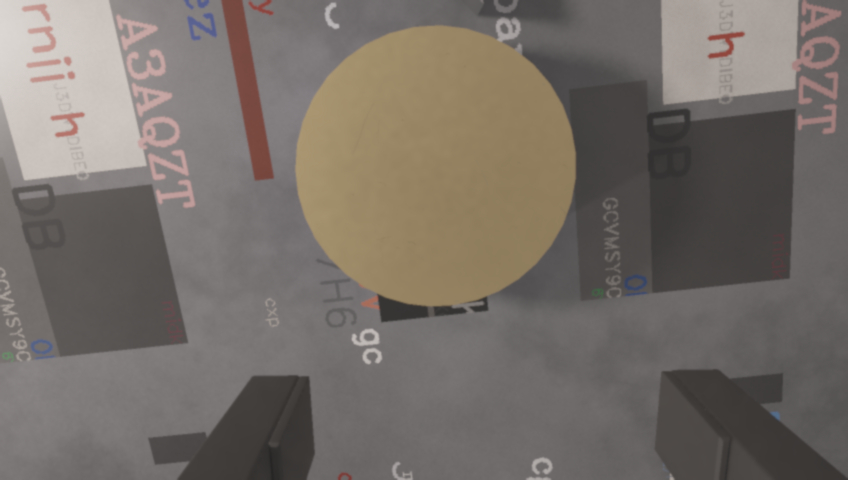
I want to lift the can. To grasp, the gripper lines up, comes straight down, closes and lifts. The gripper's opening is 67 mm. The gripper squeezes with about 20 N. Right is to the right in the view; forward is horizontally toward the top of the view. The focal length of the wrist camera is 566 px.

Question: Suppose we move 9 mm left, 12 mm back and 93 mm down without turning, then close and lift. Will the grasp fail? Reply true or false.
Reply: true

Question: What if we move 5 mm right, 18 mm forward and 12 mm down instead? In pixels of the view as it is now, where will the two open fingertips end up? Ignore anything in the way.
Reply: [346, 307] and [667, 302]

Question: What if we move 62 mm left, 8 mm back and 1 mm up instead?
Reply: [0, 453] and [338, 449]
